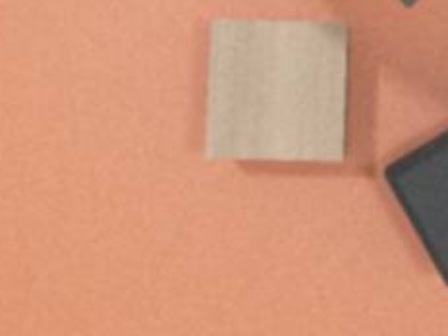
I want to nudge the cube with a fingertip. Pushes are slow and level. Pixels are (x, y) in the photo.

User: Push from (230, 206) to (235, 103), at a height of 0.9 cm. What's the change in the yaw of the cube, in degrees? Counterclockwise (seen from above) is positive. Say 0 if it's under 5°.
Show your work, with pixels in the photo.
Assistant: In the photo, it goes mostly up.
The center of mass is at (283, 89).
The push's line passes left of the center of mass.
Pushing up, left of the center of mass, turns it clockwise.
Answer: -37
